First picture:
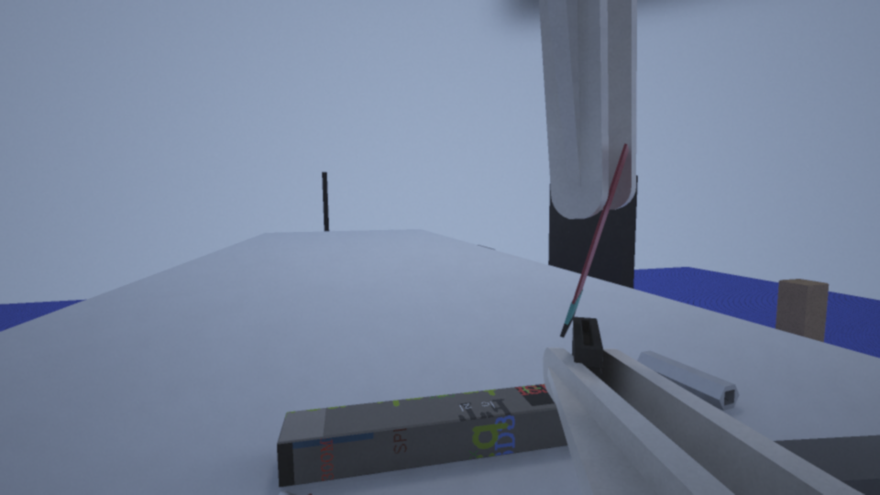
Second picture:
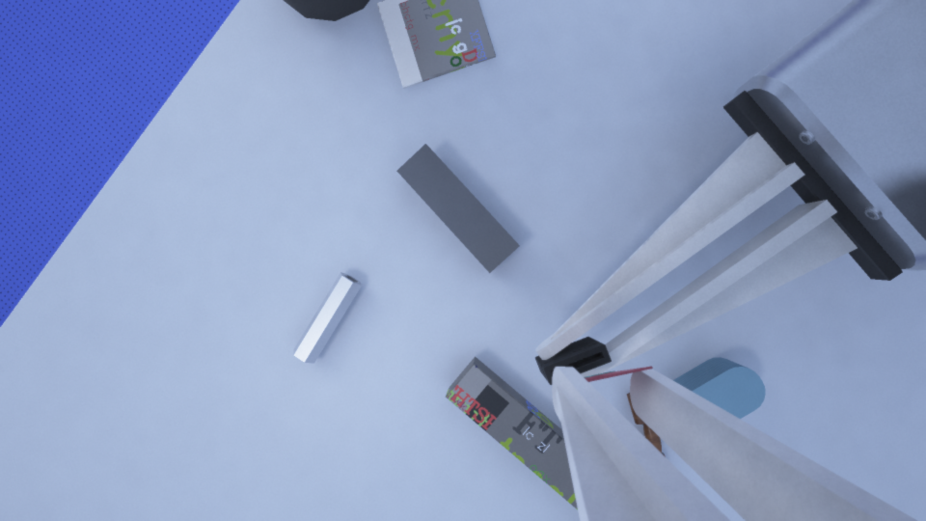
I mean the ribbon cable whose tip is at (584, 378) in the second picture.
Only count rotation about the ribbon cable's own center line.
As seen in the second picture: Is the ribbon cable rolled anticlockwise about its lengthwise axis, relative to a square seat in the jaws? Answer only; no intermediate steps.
yes

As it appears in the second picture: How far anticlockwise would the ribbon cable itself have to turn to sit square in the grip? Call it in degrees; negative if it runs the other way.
-13.4

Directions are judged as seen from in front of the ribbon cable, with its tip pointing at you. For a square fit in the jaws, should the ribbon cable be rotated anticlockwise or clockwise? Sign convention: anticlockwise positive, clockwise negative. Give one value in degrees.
13.4

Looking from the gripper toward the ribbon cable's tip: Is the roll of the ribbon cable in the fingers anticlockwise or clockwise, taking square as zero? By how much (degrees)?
anticlockwise, 13.4 deg
